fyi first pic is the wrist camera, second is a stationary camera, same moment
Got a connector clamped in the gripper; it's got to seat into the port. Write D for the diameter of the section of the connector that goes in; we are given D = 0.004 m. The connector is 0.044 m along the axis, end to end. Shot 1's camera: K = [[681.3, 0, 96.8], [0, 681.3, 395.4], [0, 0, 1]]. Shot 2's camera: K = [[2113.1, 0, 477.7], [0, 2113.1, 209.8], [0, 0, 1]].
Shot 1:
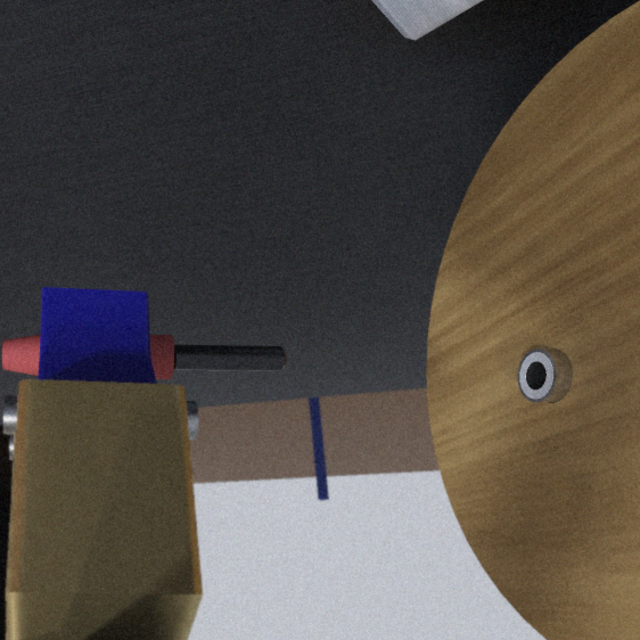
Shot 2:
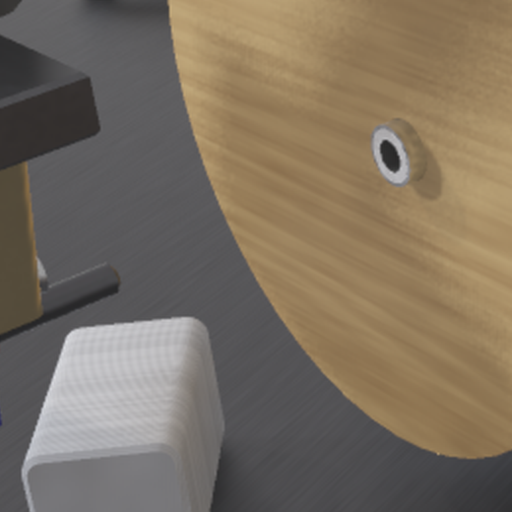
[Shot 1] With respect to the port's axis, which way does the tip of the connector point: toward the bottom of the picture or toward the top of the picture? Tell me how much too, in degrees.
1° up
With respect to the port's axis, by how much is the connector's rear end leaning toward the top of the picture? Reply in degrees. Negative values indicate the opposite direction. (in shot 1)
-1
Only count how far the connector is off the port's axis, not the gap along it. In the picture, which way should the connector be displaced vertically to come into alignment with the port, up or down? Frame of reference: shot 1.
Down
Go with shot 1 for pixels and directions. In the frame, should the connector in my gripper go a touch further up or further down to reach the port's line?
down
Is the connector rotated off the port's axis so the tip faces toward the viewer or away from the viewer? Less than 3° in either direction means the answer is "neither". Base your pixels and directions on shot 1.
neither
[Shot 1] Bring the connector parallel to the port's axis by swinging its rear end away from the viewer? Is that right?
no
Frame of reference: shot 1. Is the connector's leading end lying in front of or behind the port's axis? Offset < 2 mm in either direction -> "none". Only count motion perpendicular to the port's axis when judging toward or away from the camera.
none
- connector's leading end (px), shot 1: (283, 358)
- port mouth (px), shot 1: (536, 375)
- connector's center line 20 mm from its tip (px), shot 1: (158, 356)
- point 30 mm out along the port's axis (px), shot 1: (357, 371)
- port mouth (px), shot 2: (390, 156)
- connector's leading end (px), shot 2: (114, 276)
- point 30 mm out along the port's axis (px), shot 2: (197, 232)
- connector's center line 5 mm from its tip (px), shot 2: (79, 291)
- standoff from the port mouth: 42.0 mm
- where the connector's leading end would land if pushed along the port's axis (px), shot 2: (390, 166)
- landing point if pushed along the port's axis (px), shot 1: (535, 365)
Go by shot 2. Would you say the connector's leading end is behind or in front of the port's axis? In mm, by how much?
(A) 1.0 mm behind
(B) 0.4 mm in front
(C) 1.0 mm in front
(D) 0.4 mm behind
A
